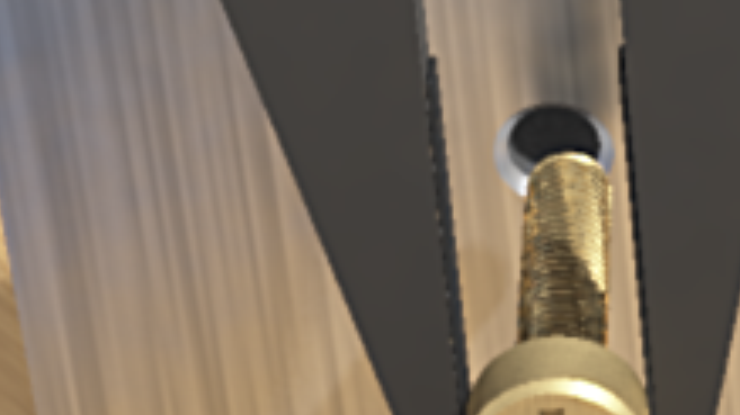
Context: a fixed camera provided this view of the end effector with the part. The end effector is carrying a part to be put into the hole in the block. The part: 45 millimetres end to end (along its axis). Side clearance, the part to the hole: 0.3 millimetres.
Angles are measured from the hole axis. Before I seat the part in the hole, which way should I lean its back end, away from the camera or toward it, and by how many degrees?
Away from the camera, by 4 degrees.
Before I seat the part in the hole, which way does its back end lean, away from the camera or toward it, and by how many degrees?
Toward the camera, by 4 degrees.
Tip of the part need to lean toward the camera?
Yes
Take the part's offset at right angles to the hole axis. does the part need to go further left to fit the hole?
yes
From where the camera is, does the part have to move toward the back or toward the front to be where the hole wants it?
back
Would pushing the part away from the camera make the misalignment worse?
No
